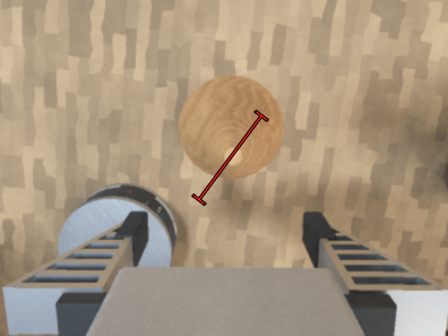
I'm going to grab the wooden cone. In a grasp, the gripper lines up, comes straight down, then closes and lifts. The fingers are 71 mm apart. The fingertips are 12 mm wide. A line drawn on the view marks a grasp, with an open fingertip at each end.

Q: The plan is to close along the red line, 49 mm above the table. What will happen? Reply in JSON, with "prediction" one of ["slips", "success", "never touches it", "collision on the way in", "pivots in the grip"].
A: {"prediction": "success"}
